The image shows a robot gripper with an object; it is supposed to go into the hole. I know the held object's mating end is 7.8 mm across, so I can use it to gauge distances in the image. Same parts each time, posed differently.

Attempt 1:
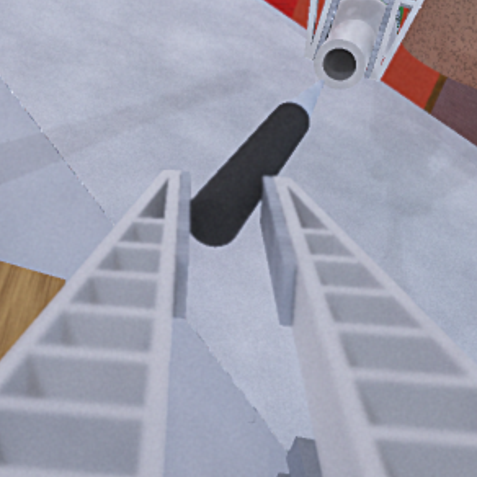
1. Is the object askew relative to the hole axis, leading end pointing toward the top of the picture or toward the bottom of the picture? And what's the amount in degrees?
0°
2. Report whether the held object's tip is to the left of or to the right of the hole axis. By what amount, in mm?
left, 4.2 mm
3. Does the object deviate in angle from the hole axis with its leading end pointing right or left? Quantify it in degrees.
right, 1°
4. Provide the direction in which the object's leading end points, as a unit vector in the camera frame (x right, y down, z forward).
[0.34, -0.12, 0.94]

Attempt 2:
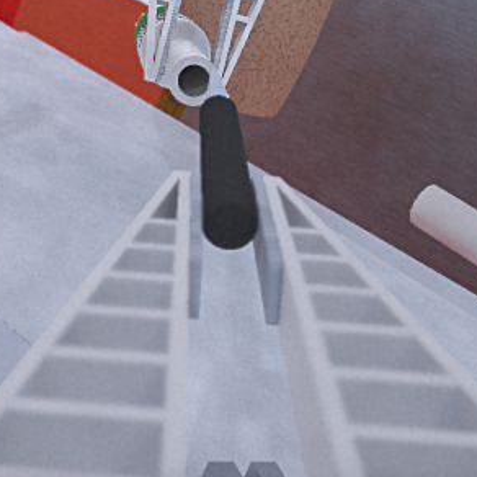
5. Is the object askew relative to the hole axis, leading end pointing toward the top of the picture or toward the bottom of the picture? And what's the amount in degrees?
up, 4°
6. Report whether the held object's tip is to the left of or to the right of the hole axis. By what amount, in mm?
right, 5.9 mm
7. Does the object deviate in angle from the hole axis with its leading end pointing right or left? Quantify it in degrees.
right, 5°
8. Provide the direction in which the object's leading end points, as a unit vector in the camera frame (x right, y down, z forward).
[0.07, -0.14, 0.99]

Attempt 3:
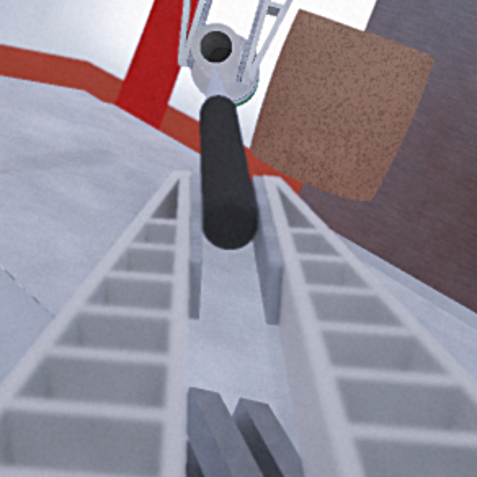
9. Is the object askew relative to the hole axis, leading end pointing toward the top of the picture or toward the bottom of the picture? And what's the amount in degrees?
up, 15°
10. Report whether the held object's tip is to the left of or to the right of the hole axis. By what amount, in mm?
left, 0.5 mm
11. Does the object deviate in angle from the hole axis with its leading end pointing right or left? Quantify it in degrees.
left, 3°
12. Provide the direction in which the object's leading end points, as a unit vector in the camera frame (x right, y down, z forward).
[0.07, -0.14, 0.99]

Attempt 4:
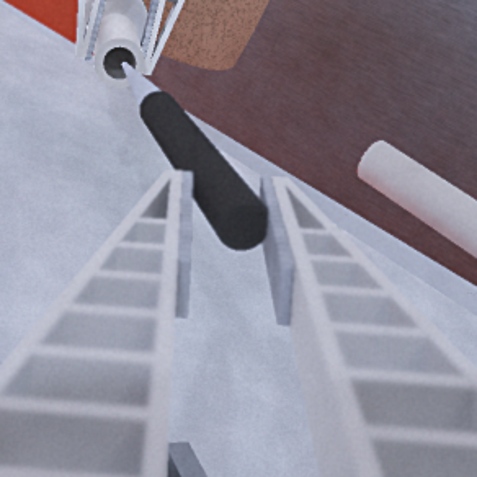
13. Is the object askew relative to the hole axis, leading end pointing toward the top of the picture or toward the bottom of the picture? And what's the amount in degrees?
up, 1°
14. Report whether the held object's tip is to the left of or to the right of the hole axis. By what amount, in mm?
right, 1.4 mm
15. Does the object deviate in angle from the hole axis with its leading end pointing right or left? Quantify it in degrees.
left, 7°
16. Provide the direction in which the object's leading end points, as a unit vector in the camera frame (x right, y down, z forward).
[-0.16, -0.16, 0.97]

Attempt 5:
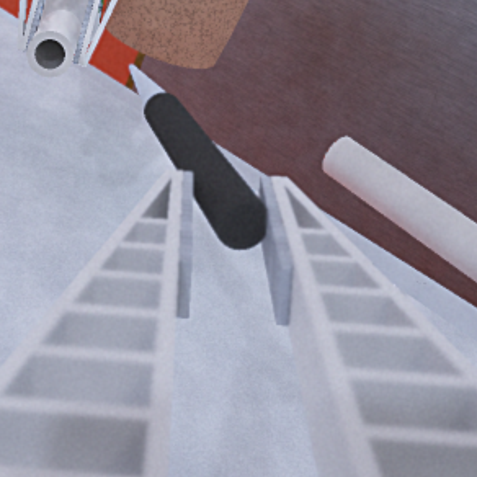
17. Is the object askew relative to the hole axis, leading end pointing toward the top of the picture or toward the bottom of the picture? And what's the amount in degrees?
0°
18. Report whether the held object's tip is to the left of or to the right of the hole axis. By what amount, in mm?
right, 26.2 mm
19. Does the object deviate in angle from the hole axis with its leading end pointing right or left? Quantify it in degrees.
left, 8°
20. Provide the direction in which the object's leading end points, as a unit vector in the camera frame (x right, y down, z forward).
[-0.14, -0.15, 0.98]
